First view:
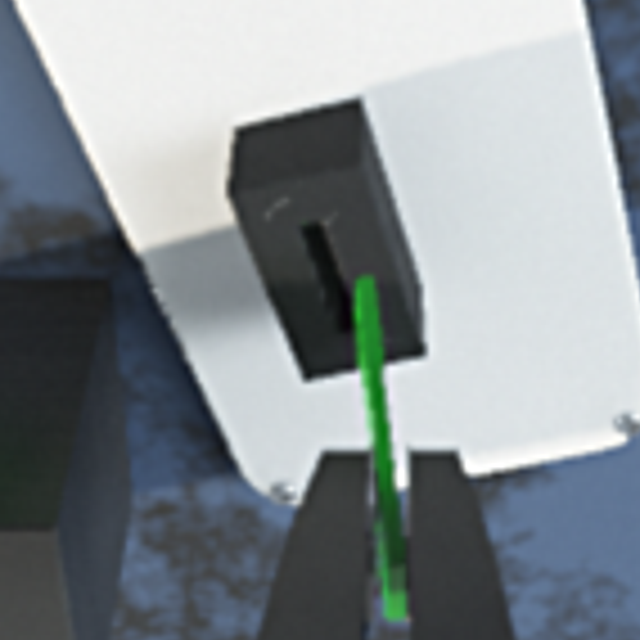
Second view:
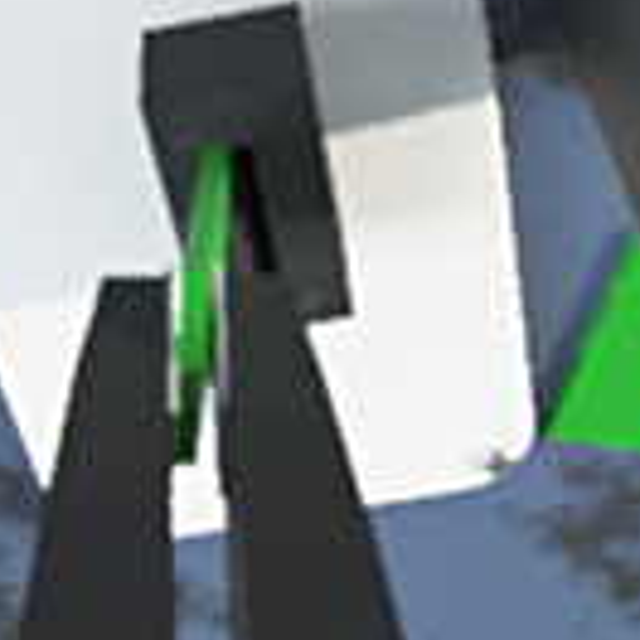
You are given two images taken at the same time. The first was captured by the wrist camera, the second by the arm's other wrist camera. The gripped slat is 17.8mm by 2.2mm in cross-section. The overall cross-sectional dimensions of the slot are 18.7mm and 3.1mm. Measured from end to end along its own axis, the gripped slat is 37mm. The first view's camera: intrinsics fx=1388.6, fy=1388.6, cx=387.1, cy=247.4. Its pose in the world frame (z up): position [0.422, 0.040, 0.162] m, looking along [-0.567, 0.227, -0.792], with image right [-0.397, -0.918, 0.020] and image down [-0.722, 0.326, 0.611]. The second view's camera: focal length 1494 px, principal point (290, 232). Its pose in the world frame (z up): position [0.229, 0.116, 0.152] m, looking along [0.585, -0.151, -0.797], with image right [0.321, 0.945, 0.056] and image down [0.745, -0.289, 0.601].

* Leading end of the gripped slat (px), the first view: (365, 314)
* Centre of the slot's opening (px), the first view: (331, 281)
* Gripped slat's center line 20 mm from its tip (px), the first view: (381, 456)
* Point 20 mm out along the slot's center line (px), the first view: (329, 388)
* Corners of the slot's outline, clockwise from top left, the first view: (298, 228), (321, 223), (361, 331), (339, 336)
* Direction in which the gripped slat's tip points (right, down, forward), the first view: [-0.11, -0.82, 0.56]
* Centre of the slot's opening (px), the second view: (253, 220)
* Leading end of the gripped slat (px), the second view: (214, 226)
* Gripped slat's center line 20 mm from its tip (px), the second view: (202, 294)
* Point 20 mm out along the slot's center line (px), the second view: (261, 342)
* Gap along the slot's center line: 4 mm
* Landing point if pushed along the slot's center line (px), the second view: (214, 203)
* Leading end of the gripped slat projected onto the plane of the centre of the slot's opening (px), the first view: (365, 293)

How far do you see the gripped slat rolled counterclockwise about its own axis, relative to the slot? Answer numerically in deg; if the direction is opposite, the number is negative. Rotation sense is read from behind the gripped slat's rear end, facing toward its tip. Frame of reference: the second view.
-14

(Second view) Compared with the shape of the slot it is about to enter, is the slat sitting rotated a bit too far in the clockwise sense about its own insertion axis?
Yes

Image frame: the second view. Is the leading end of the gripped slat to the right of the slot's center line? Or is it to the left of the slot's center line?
Left

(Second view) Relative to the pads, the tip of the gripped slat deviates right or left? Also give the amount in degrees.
6 degrees right

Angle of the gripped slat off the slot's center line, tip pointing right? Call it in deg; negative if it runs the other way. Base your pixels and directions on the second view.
3

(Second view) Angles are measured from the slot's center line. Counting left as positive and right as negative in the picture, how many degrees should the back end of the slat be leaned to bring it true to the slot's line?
-3°

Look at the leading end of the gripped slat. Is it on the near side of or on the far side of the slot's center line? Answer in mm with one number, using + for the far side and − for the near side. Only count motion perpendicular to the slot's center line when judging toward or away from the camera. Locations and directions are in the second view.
-2

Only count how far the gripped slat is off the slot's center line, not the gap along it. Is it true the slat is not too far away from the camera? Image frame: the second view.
Yes

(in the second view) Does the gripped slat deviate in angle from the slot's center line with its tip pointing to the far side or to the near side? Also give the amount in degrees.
19 degrees to the far side

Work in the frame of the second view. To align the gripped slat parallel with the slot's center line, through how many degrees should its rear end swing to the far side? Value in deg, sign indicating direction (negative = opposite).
19

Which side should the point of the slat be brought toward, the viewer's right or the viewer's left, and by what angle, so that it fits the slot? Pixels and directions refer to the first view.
The viewer's right, 5°

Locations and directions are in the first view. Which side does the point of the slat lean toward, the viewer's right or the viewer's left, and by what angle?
The viewer's left, 5°
